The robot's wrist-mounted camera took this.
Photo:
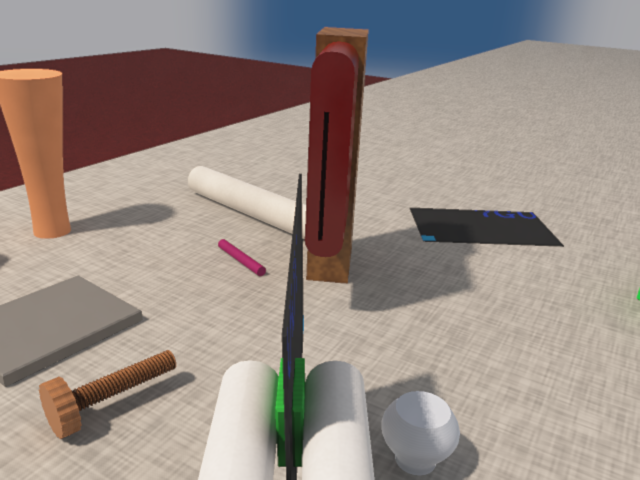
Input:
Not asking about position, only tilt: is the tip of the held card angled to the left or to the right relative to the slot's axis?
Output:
left

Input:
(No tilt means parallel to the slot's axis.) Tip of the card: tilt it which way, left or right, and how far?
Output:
6° to the right

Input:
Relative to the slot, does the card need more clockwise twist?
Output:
Yes.

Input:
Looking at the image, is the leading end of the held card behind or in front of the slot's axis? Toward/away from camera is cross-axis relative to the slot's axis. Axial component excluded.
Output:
behind

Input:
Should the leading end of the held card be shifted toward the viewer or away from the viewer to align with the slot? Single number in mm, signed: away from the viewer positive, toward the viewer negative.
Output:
-5.3

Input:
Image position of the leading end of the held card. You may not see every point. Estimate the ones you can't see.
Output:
(301,254)

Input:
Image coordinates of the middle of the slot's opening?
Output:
(323,179)

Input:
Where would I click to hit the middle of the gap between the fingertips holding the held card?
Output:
(293,384)

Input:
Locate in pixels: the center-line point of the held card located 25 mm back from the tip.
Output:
(298,294)

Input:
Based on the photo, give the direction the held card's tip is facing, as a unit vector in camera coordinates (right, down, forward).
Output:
[0.00, -0.41, 0.91]

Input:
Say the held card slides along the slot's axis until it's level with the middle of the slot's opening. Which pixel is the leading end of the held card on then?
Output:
(320,191)

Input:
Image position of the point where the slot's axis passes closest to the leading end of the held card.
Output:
(304,240)

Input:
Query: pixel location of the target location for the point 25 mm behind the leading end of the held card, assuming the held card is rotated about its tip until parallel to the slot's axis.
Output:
(289,293)
